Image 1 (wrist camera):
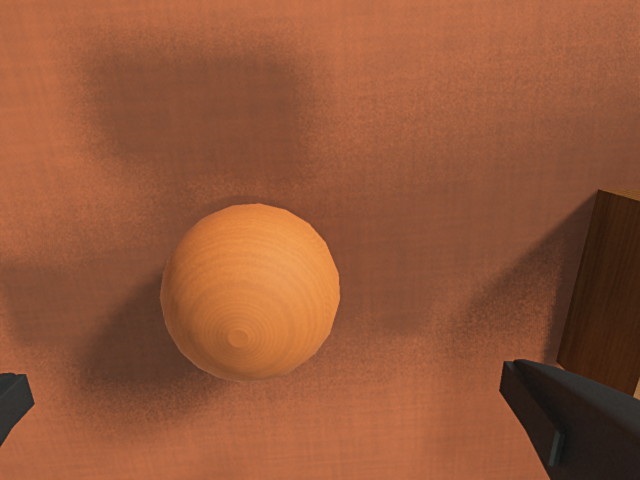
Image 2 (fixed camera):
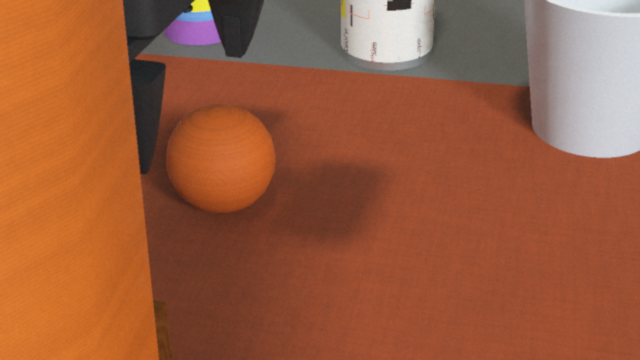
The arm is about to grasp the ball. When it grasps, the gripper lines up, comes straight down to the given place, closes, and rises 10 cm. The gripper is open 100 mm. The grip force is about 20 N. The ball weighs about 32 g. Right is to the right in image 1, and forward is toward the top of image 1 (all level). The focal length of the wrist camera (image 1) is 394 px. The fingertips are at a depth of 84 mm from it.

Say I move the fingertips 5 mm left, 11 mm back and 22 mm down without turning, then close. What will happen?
It slips out as the fingers close.

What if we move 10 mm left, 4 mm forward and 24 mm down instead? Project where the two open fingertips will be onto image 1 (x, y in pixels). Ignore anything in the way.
(50, 314) and (426, 305)

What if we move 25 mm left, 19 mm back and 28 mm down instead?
(22, 379) and (364, 369)
